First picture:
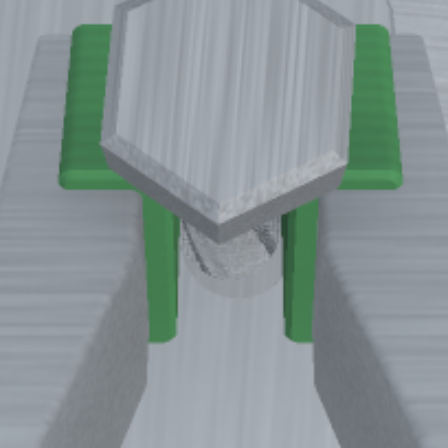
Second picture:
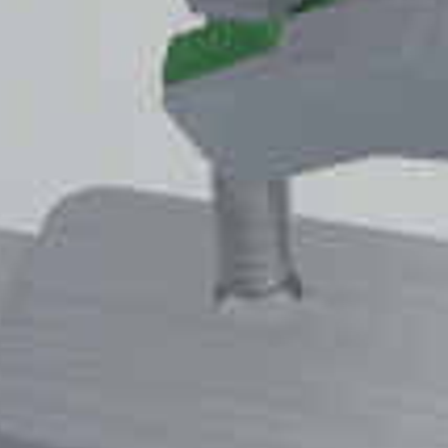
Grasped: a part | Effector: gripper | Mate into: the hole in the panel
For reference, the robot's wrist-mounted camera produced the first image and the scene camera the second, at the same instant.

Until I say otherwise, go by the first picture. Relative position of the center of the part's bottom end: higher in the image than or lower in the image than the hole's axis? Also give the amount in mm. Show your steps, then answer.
Tip at (229, 230), hole at (238, 240)
Gap along the axis ≈ 4.6 mm
Pushed straight in, it lands at (229, 237)
Its miss has a component of 3.1 px up in the image
Scale that way ≈ 9.99 px/mm
Offset = 3.1 / 9.99 = 0.3 mm
=> 0.3 mm higher
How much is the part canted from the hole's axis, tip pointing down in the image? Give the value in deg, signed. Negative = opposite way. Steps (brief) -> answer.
Tip at (229, 230)
50 mm back along its center line: (229, 121)
If it were straight, that would be at (229, 121)
The difference has a component of 0.0 px up in the image
At about 14.12 px/mm, that's 0.0 / 14.12 = 0.0 mm
Its top leans asin(0.0 / 50) = 0° that way
=> 0
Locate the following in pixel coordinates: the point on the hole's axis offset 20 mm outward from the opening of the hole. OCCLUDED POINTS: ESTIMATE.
(239, 207)
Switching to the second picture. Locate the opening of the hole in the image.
(258, 291)
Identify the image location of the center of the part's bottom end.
(254, 272)
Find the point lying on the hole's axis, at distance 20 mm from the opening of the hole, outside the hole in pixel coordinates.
(255, 186)
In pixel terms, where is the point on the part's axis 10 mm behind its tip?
(252, 219)
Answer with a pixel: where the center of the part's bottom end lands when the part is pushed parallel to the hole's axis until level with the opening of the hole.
(255, 295)
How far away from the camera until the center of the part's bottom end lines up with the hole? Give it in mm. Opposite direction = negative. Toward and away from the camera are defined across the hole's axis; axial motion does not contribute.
0.8
